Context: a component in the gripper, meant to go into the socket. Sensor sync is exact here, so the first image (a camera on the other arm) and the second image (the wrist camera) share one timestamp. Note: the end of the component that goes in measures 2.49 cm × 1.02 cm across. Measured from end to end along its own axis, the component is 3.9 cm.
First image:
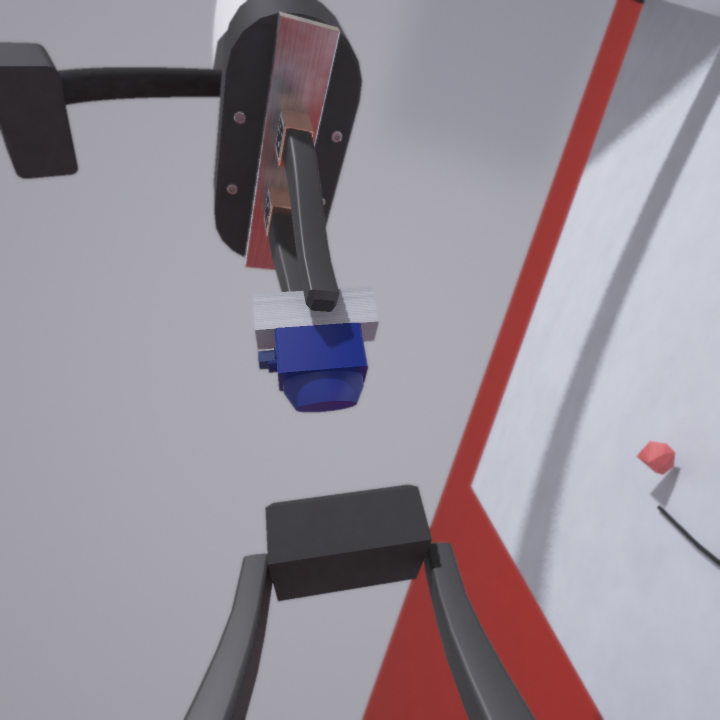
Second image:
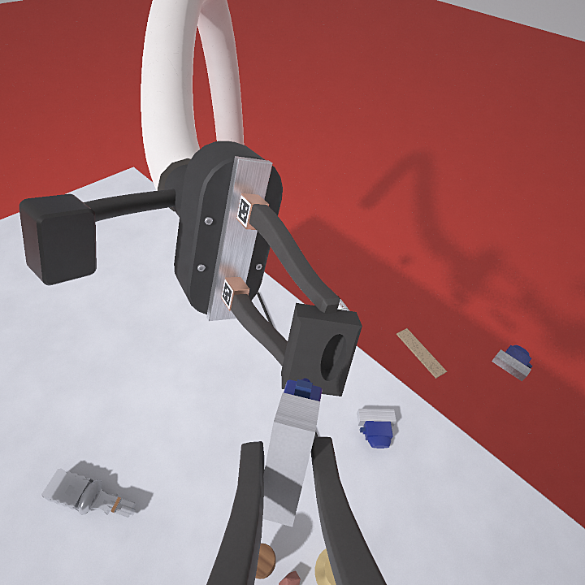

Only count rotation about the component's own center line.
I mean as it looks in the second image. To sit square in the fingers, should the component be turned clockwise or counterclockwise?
counterclockwise

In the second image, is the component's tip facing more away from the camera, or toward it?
away

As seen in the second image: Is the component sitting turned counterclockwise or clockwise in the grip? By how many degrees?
clockwise, 13°
